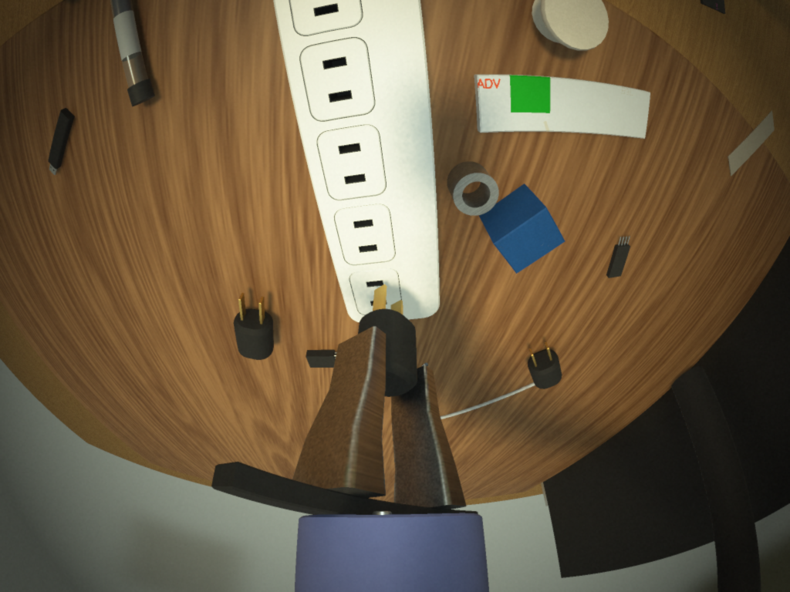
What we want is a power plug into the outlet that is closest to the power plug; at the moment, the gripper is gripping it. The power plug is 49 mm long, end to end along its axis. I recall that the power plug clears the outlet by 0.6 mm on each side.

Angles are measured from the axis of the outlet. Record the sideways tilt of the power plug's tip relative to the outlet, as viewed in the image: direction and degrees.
Right, 2.4°

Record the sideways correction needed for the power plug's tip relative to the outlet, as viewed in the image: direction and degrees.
Left, 2.4°

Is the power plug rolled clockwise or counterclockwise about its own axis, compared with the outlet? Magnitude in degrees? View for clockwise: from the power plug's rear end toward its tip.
Counterclockwise, 31.0°

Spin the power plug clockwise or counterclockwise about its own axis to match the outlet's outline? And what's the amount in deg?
Clockwise, 31.0°

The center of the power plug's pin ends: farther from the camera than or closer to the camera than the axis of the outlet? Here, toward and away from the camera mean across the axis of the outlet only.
Closer

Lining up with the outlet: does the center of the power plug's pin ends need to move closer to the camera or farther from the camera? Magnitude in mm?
Farther, 3 mm

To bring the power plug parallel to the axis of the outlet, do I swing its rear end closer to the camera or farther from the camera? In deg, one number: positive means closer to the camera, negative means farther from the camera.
2.5

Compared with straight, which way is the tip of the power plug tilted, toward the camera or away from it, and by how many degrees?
Toward the camera, 2.5°

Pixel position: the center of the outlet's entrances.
[376, 293]

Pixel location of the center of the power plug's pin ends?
[388, 295]

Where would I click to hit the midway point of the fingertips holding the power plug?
[388, 359]

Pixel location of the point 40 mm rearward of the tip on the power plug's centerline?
[386, 365]

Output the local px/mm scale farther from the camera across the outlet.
1.5

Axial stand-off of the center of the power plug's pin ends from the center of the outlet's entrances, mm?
4 mm

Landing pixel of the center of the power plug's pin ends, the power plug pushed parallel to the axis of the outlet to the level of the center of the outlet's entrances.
[388, 289]
